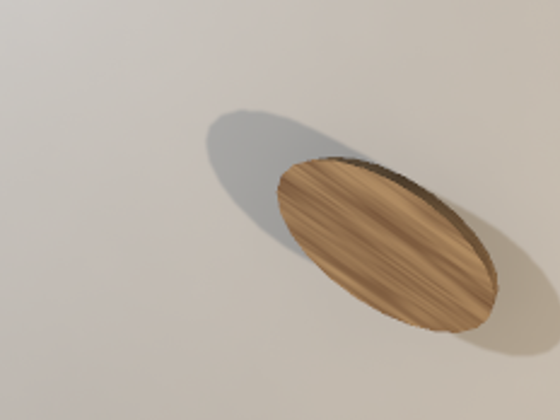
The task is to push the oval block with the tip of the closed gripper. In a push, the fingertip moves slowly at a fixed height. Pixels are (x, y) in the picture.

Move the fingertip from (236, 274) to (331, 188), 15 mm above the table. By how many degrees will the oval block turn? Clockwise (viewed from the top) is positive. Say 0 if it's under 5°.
35
